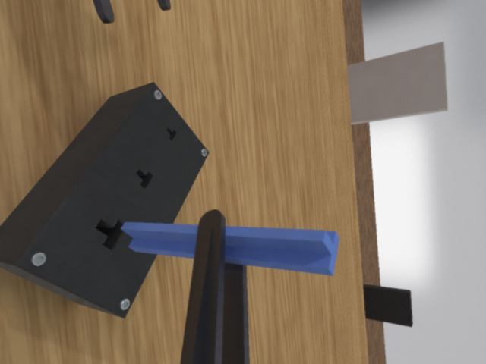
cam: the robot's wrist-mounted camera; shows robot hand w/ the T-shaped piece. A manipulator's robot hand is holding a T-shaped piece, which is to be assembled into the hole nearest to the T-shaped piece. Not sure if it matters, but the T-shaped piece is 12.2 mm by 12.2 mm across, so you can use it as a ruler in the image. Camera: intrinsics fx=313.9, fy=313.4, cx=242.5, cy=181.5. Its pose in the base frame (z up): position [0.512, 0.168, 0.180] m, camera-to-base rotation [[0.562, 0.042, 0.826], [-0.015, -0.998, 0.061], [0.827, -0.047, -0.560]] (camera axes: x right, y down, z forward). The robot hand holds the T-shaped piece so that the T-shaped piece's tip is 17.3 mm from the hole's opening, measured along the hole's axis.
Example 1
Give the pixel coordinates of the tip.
(132, 232)
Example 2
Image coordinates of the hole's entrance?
(109, 231)
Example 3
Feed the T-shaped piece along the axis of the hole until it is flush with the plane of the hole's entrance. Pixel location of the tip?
(109, 231)
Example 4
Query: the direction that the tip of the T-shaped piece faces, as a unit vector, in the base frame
[0.00, 0.00, -1.00]
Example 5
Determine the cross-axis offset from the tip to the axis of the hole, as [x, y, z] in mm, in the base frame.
[0.0, 0.0, 0.0]
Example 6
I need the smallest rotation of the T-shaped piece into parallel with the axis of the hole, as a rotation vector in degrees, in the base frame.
[0, 0, 0]
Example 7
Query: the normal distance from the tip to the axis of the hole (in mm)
0 mm
